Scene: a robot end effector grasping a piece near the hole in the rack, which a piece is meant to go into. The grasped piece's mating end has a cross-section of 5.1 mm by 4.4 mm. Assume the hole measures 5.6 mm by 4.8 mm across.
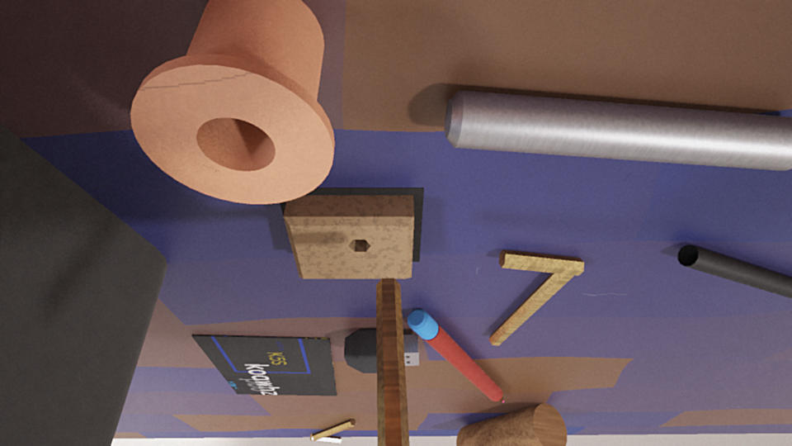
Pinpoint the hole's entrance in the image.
(359, 245)

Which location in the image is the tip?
(388, 283)

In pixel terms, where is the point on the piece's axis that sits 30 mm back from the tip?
(392, 425)

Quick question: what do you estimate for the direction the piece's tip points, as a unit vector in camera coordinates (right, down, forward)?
[-0.04, -0.69, 0.73]

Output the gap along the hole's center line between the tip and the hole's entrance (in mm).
14 mm

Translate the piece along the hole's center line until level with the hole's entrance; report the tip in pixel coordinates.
(388, 232)

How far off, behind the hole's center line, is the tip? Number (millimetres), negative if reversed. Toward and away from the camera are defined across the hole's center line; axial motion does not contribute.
-5

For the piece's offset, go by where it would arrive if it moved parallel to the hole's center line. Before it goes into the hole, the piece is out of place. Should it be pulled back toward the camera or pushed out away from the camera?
Pushed out

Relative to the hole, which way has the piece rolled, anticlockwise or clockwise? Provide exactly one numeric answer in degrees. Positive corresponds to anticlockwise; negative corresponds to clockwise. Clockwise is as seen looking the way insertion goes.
0.0

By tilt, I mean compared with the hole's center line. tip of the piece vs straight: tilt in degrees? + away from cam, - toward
+5.1°

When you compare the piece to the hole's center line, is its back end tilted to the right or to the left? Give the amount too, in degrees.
Right, 1.9°
